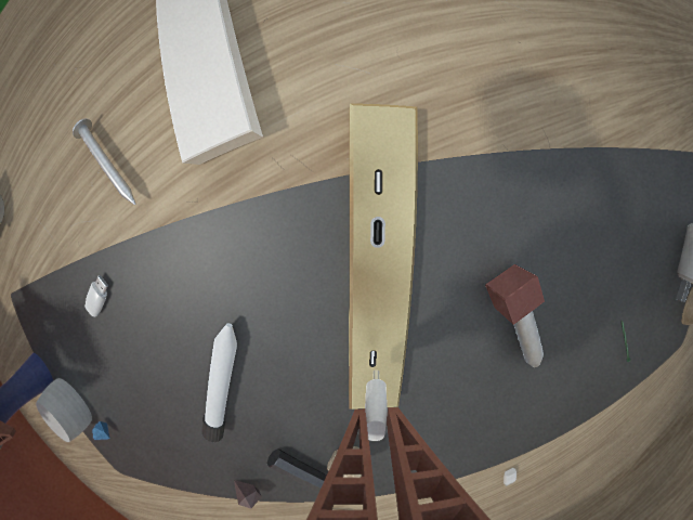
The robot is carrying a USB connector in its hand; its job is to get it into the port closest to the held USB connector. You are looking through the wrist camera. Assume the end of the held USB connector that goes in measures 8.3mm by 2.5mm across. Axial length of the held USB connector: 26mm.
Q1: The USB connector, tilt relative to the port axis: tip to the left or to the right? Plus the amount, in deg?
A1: 6° right

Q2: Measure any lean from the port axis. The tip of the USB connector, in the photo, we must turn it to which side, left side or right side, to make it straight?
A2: left
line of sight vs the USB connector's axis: 40°
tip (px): [375, 378]
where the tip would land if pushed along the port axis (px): [372, 358]
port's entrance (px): [373, 358]
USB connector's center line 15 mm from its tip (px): [375, 406]
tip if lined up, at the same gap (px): [376, 378]
